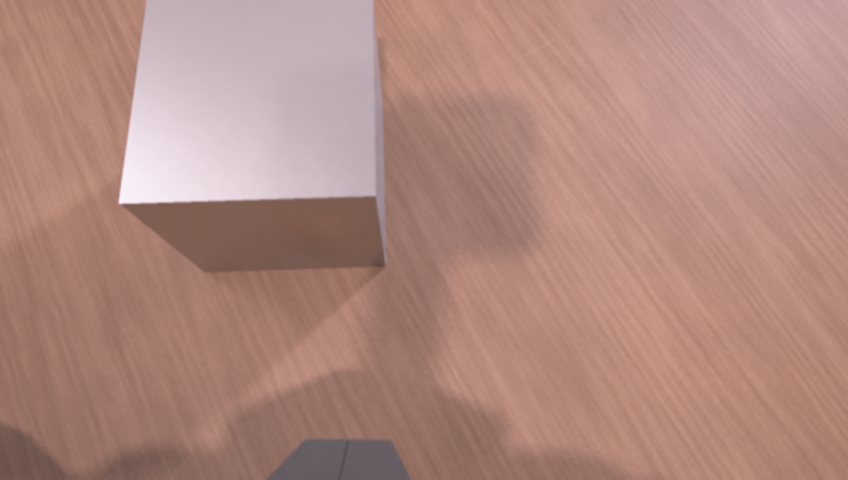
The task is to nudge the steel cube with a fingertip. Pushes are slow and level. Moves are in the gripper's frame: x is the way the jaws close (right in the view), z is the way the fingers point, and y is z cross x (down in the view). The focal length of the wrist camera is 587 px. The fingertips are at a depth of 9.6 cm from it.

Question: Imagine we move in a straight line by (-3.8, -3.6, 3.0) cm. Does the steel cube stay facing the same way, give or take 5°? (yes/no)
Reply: no
